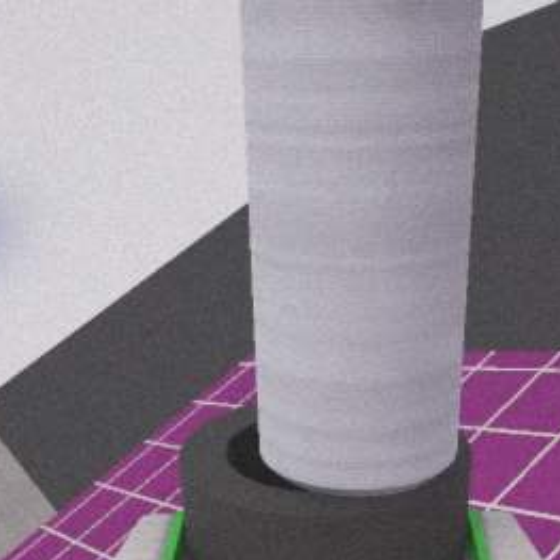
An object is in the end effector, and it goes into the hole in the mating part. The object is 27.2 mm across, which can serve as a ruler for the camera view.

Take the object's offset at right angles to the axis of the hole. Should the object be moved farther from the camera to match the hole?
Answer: Yes

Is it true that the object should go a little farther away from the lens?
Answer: Yes

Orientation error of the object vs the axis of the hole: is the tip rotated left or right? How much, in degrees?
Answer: 0.0°

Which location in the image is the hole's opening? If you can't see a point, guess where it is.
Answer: [324, 447]

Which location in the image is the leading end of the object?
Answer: [357, 458]

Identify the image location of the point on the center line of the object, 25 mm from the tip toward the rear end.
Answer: [358, 280]

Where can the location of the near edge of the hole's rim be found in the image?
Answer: [323, 492]

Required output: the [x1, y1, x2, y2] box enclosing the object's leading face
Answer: [275, 426, 441, 496]

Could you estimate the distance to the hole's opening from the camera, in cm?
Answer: 13.8 cm

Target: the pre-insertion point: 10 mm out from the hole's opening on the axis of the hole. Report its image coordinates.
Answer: [323, 381]

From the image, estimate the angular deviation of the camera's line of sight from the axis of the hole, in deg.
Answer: 65.7

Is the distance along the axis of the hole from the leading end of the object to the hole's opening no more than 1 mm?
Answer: Yes

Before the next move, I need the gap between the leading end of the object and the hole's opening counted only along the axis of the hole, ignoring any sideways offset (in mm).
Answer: 0

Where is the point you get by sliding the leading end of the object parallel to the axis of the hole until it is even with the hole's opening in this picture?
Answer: [357, 459]

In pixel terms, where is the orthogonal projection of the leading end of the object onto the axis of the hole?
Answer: [324, 446]

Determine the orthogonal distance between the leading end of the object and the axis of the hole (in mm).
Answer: 6
